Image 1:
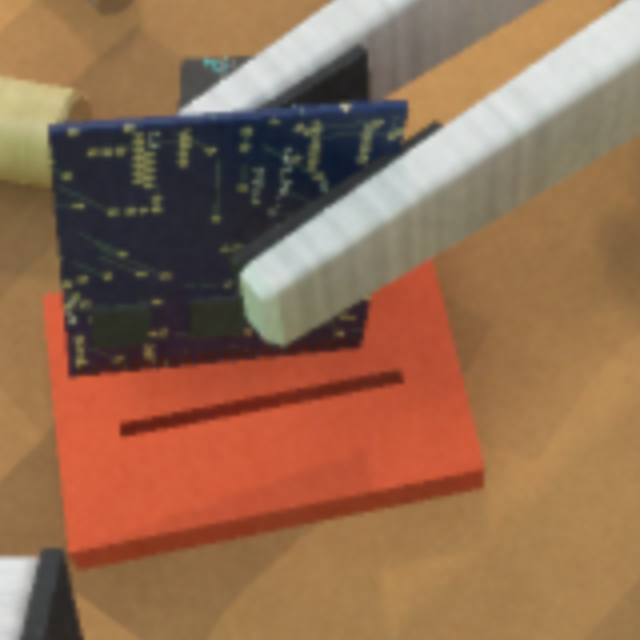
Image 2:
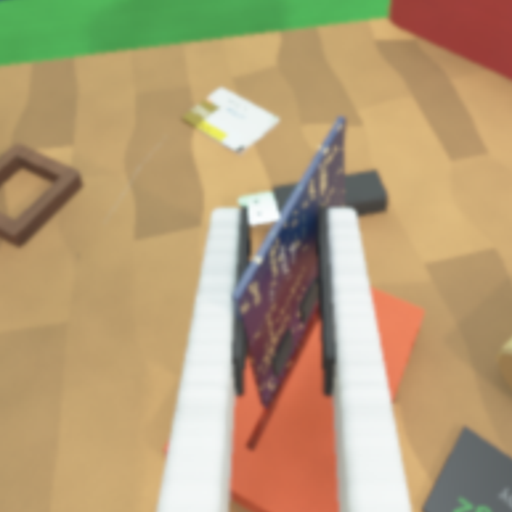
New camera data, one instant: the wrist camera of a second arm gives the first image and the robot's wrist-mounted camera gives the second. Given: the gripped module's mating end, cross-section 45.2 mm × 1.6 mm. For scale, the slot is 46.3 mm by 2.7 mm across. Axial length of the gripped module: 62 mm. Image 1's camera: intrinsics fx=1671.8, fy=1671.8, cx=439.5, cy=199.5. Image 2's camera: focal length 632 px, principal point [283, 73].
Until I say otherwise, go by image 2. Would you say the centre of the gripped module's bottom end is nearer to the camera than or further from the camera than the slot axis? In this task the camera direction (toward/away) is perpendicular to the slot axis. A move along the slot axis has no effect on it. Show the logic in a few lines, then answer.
Image 2: lower end at [305, 325], slot at [290, 367]
Image 1: lower end at [217, 359], slot at [262, 402]
Let g be the gap along the axis, d the offset away from image 2's camera, and s the offset to the right in image 2
s ≈ 3.8 mm
In image 2 it looks 10.2 mm out along the axis: 0.44 g + 0.9 d - 0.02 s = 10.2
In image 1 it looks 8.1 mm out along the axis: 0.45 g - 0.35 d + 0.82 s = 8.1
Solving: g = 14.5 mm, d = 4.3 mm
Answer: Further
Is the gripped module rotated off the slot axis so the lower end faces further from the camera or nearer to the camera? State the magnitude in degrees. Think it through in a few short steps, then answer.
Lower end at [305, 325]
50 mm back along its center line: [297, 229]
If it were straight, that would be at [310, 203]
The difference has a component of 24.8 px nearer to the camera
At about 3.79 px/mm, that's 24.8 / 3.79 = 6.5 mm
Its rear end leans asin(6.5 / 50) = 7° that way, so its lower end points further from the camera
Answer: Further, 7°
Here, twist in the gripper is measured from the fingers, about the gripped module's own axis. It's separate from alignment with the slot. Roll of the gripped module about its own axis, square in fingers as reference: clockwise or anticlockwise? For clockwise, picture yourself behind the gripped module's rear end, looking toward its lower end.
Clockwise
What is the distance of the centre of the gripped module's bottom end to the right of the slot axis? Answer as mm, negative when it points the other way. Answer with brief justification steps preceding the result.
Lower end at [305, 325], slot at [290, 367]
Gap along the axis ≈ 14.4 mm
Pushed straight in, it lands at [304, 352]
Its miss has a component of 13.9 px to the right
Scale that way ≈ 3.63 px/mm
Offset = 13.9 / 3.63 = 3.8 mm
Answer: 3.8
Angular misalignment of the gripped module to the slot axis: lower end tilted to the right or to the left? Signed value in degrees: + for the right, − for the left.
3
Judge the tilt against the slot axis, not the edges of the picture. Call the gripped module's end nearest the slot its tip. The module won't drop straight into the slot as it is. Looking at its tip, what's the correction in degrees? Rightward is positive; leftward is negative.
-3°
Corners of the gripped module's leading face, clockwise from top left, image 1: [70, 369], [357, 340], [358, 349], [71, 378]
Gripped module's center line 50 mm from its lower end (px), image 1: [228, 171]
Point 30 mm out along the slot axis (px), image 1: [244, 312]
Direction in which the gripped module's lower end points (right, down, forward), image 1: [-0.14, 0.57, 0.81]
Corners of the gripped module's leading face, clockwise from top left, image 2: [338, 254], [343, 256], [267, 408], [261, 405]
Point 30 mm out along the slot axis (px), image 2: [291, 307]
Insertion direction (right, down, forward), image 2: [0.00, 0.78, 0.63]
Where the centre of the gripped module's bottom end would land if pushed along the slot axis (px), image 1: [227, 400]
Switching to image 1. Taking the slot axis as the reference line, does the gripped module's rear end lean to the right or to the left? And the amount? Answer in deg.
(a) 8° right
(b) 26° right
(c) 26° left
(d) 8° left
a
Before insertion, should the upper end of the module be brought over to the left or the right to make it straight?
left
